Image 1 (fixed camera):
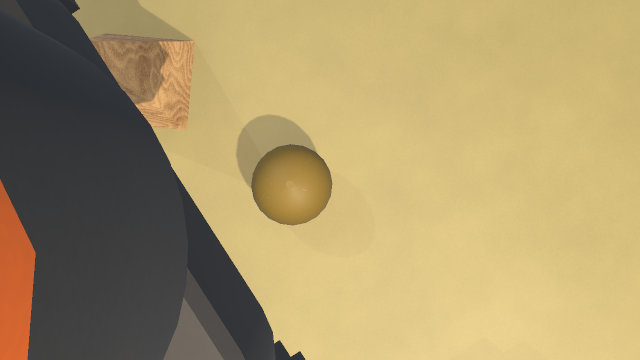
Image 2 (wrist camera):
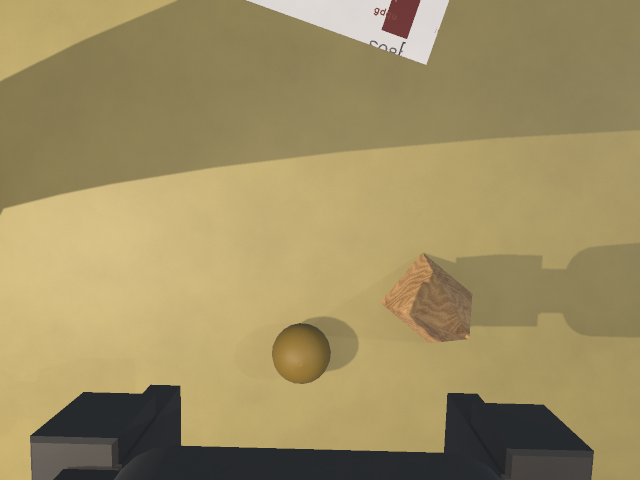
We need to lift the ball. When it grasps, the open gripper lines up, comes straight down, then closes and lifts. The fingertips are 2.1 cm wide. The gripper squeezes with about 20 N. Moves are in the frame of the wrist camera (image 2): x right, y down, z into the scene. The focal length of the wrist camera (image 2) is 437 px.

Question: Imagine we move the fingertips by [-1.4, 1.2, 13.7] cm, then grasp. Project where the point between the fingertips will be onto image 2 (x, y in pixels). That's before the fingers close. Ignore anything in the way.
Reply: [294, 350]

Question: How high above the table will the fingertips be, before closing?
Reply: 2.2 cm

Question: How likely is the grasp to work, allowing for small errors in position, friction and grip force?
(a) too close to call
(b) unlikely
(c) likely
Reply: c

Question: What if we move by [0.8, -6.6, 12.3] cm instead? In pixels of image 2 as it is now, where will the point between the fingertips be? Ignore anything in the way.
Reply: [329, 227]

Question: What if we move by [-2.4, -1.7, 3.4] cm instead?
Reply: [255, 342]
